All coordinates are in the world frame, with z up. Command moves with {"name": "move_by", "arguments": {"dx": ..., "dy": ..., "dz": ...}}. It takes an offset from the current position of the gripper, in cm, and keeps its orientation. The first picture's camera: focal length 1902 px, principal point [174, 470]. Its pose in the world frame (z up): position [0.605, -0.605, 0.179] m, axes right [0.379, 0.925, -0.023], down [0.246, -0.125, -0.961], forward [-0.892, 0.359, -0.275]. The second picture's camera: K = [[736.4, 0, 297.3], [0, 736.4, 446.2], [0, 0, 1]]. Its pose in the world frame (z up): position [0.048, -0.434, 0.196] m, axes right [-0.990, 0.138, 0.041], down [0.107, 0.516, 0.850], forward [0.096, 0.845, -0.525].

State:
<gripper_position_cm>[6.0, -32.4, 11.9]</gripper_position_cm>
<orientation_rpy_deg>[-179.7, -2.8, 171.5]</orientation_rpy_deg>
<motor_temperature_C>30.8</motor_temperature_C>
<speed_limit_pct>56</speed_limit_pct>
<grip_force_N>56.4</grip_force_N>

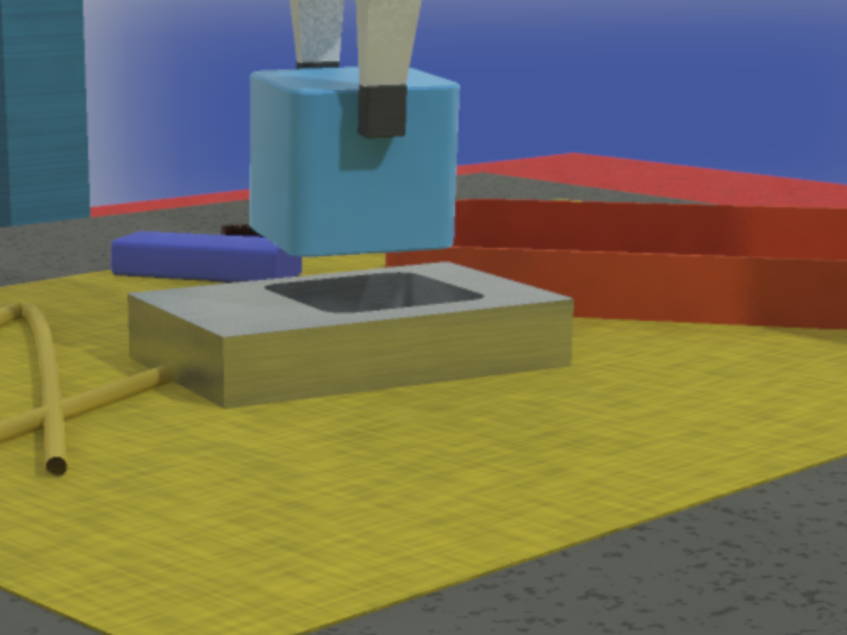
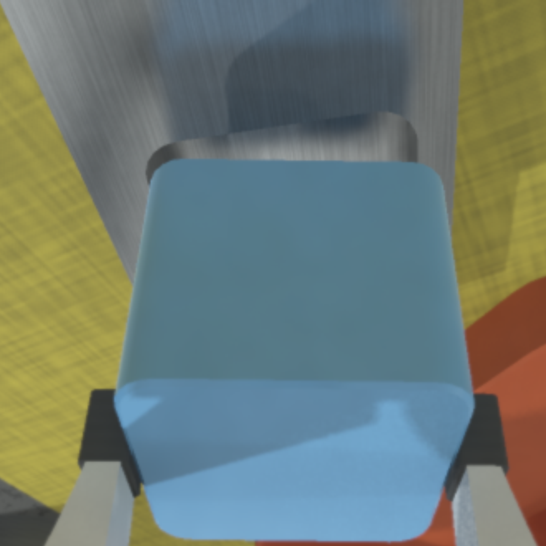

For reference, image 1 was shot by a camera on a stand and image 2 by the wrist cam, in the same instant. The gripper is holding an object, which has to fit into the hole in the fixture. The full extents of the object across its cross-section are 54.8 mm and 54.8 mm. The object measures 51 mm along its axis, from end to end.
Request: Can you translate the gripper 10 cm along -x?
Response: {"name": "move_by", "arguments": {"dx": -10.0, "dy": 0.0, "dz": 0.0}}
